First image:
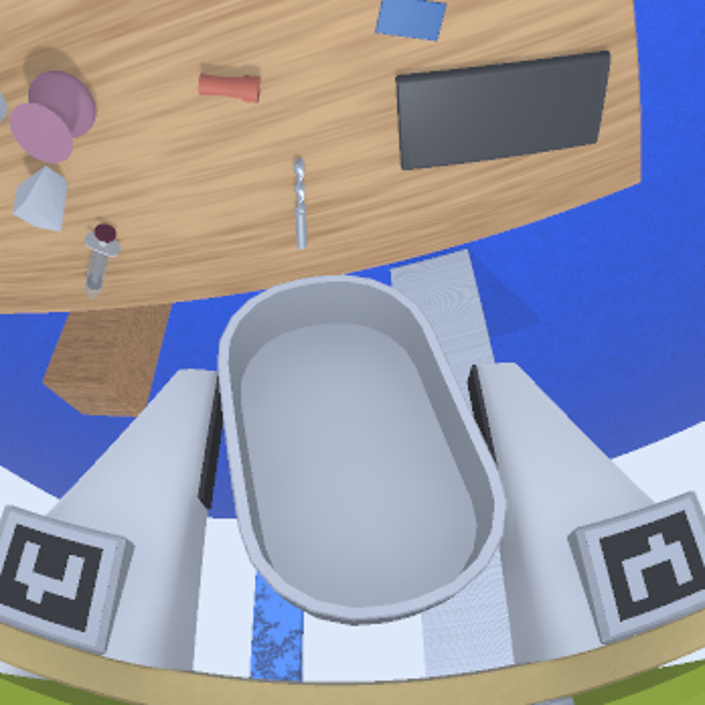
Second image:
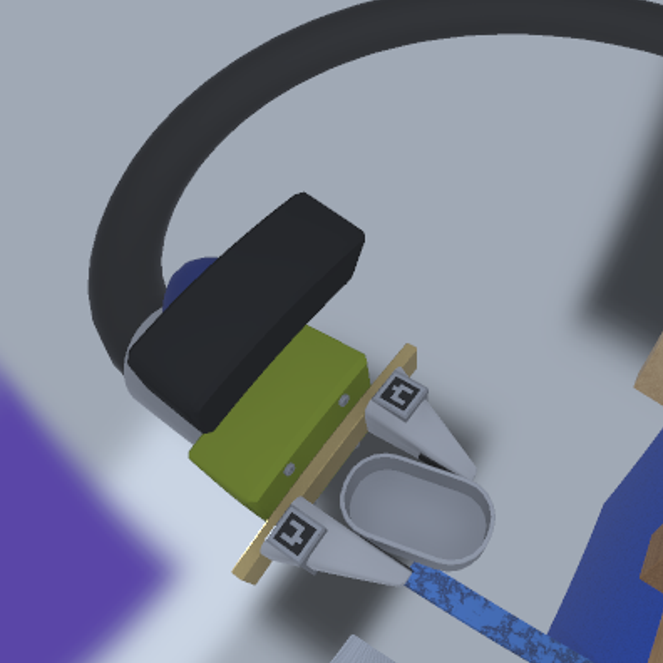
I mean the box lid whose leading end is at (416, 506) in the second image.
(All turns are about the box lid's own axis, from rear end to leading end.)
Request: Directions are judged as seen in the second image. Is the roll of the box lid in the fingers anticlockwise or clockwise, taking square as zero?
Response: Anticlockwise
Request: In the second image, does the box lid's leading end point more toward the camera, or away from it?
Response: Toward
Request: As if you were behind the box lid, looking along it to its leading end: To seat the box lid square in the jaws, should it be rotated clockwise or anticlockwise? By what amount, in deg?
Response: Anticlockwise, 12.6°
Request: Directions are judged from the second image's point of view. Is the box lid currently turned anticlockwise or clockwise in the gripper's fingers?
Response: Anticlockwise
